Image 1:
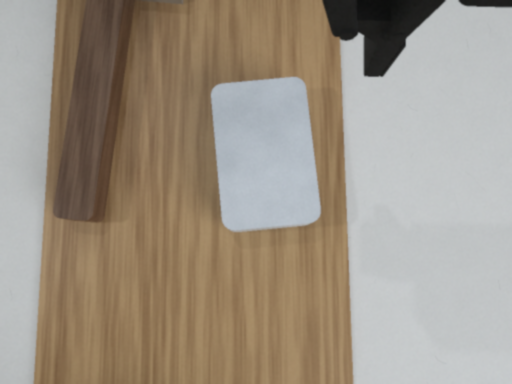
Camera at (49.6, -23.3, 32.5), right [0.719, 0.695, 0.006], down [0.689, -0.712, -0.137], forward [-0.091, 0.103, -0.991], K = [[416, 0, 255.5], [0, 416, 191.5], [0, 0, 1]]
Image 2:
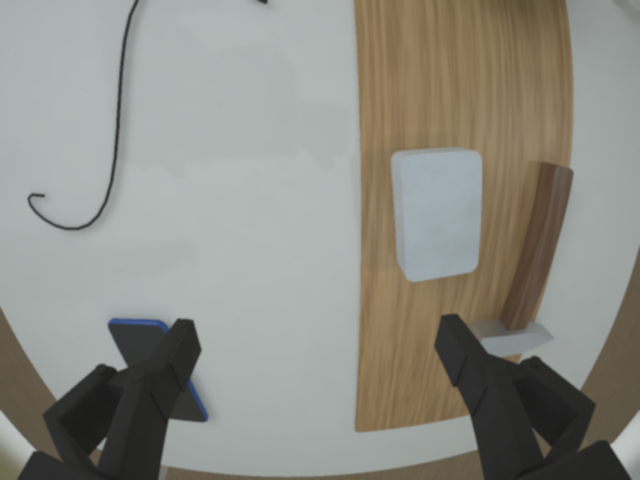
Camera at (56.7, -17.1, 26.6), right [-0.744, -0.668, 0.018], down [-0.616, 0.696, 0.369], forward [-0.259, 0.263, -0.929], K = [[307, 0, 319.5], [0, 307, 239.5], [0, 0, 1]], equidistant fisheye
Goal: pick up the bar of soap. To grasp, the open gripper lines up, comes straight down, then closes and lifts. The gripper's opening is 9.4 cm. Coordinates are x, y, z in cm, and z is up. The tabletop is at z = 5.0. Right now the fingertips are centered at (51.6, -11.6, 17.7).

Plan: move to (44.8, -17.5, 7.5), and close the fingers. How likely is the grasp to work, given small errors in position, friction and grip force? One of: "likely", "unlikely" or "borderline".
borderline

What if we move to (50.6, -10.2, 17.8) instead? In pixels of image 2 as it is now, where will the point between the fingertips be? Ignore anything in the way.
(311, 370)

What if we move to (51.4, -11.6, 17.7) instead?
(322, 340)

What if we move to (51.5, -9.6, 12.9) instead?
(292, 303)

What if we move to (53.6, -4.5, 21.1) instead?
(165, 452)
